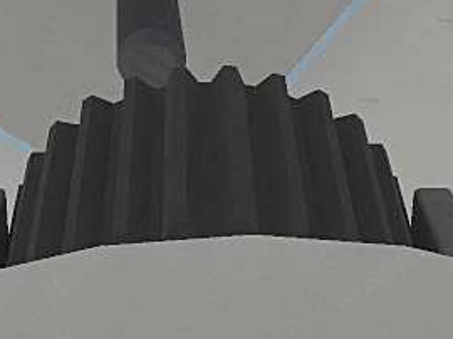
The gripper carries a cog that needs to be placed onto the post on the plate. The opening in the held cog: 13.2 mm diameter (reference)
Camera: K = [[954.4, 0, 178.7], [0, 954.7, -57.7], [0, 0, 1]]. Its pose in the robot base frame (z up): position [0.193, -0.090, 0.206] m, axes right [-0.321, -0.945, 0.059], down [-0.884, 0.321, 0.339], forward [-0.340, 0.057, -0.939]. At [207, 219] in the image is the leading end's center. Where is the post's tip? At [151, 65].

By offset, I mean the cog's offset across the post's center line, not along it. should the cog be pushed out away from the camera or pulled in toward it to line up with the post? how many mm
pushed out away from the camera, 1.1 mm
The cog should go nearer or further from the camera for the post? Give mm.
Further, 1.1 mm.
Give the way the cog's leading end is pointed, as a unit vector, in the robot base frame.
[0.14, -0.11, -0.98]
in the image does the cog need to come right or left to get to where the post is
left
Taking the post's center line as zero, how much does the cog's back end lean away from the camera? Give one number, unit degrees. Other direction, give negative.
+9
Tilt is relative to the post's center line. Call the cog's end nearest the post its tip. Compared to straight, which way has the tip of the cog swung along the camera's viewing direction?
Toward the camera
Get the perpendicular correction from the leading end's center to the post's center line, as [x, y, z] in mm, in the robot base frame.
[0.2, 5.7, 0.0]
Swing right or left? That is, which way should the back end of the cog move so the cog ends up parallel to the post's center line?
right
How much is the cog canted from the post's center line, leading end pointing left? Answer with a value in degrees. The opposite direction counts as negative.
-4
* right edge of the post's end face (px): [174, 63]
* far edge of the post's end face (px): [154, 86]
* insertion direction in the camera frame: [-0.06, -0.34, 0.94]
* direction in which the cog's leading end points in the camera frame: [0.00, -0.49, 0.87]
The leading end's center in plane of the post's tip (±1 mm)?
no
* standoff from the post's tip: 44.0 mm
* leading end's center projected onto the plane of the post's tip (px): [184, 56]
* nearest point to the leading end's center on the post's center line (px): [163, 231]
